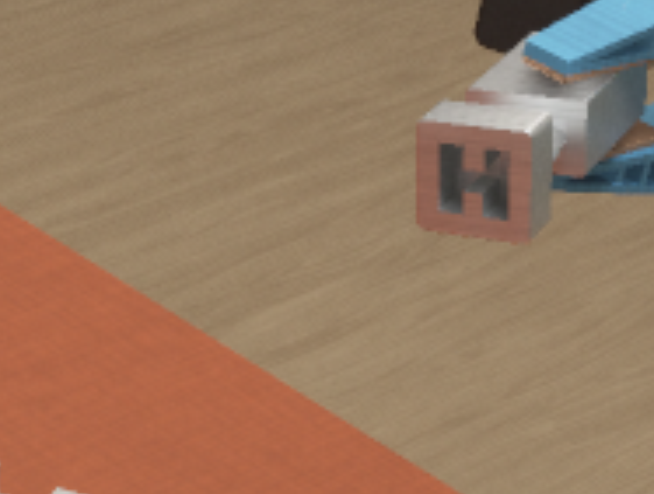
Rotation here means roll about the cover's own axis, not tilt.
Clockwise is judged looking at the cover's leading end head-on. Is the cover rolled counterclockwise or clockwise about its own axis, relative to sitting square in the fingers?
counterclockwise

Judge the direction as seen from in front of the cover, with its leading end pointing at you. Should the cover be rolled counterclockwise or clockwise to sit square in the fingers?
clockwise

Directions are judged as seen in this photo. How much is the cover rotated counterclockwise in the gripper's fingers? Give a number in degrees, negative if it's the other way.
11
